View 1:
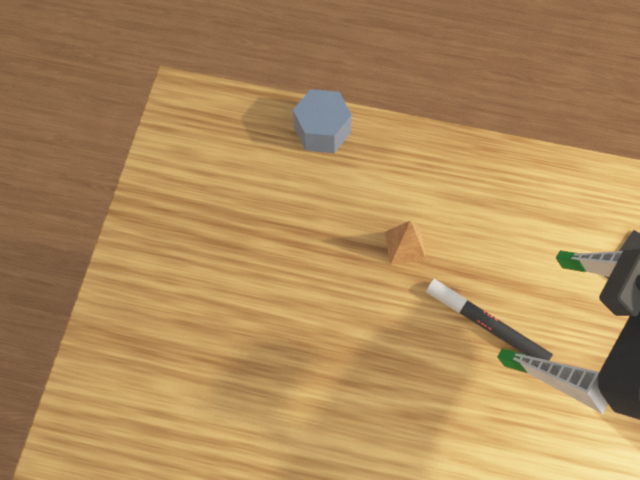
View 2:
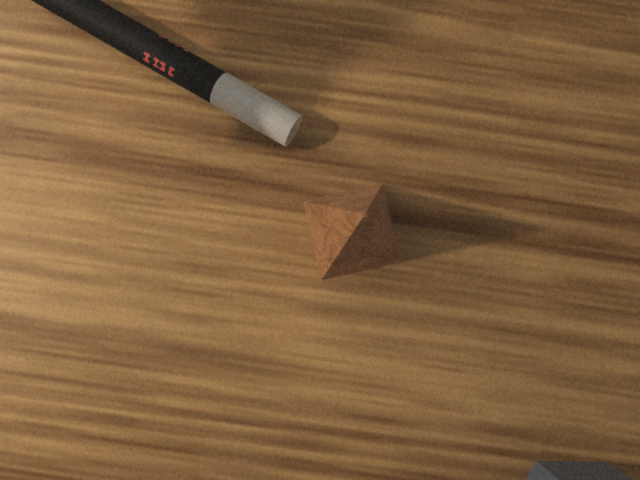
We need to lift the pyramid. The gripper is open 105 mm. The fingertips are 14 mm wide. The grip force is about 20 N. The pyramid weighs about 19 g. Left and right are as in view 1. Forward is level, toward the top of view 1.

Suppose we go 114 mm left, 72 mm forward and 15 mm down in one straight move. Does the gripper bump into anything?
No
